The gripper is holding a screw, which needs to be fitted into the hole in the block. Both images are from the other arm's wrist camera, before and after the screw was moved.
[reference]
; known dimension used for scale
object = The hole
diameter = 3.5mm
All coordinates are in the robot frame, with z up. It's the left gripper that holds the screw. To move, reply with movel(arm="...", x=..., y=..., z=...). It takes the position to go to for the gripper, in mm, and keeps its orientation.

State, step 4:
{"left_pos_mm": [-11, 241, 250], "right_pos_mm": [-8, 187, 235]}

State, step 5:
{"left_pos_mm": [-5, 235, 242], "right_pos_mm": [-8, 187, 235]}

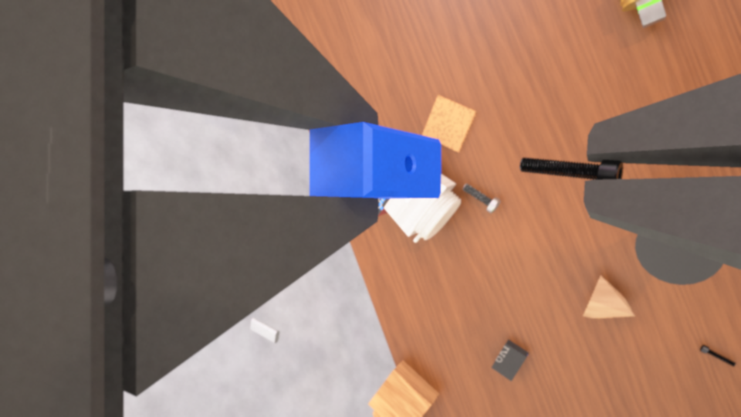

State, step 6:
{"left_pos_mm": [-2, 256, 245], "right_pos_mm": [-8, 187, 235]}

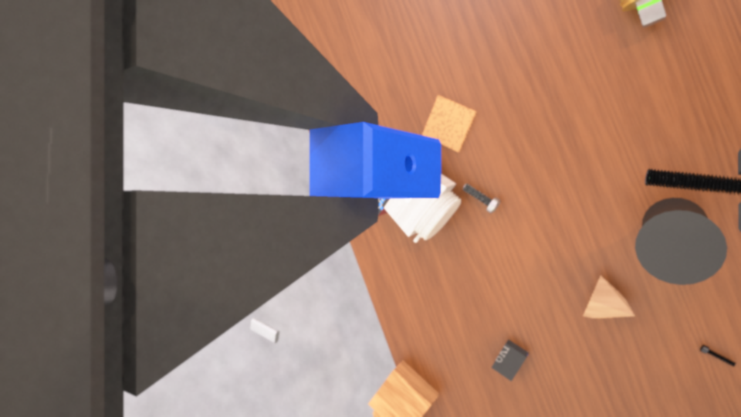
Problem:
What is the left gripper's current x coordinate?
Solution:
-2
